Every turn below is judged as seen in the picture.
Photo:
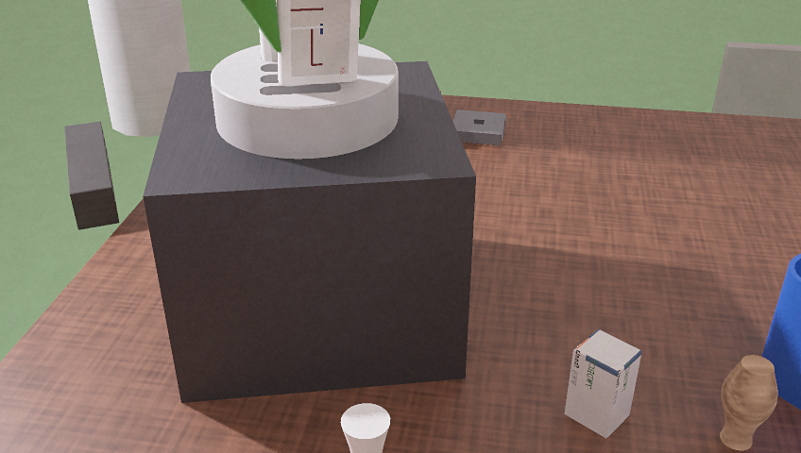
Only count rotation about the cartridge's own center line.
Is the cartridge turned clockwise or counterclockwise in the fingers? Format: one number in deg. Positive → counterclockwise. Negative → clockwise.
-8
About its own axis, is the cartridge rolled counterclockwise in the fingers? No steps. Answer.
no
